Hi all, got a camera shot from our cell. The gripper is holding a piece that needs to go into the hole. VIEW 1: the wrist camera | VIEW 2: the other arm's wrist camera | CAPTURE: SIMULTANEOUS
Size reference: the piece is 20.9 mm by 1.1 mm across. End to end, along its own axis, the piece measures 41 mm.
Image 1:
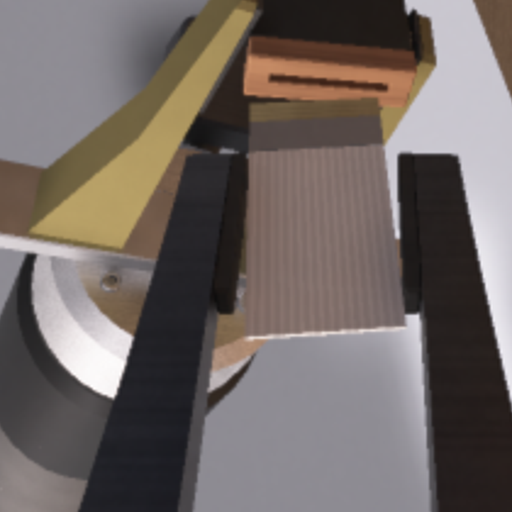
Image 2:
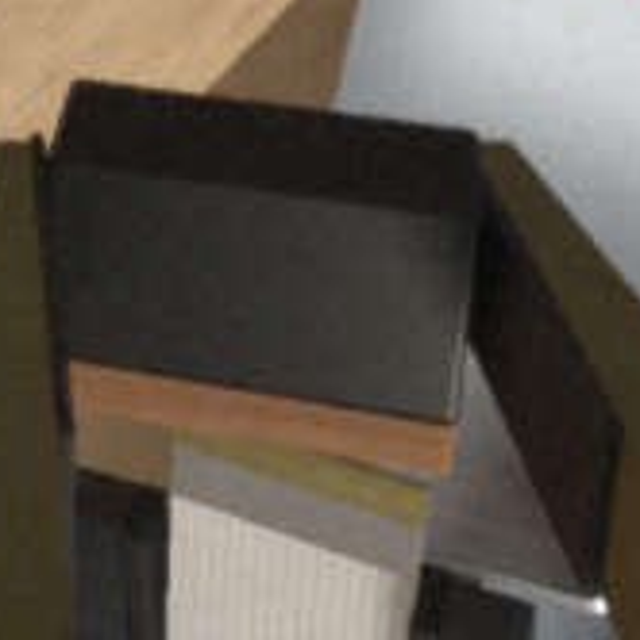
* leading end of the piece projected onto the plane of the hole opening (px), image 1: (312, 59)
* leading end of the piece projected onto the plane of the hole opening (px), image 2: (306, 350)
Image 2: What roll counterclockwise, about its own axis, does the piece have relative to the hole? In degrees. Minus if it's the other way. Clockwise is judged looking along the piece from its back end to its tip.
11
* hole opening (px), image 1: (330, 83)
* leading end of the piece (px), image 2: (299, 444)
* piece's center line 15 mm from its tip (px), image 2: (289, 573)
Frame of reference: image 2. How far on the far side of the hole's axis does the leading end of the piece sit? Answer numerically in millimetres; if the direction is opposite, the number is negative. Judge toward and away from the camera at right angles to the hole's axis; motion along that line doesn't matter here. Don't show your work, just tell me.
5.2
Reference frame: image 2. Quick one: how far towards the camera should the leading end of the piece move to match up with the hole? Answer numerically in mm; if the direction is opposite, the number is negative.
5.2
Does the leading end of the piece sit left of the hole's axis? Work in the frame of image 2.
no
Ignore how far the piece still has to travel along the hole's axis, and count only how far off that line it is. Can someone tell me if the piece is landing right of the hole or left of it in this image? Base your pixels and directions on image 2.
It's landing right of it.
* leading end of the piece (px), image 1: (314, 102)
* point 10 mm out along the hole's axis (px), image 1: (333, 125)
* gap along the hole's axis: 10.2 mm
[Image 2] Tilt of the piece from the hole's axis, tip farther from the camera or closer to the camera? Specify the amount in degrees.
0 degrees
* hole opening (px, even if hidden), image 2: (248, 391)
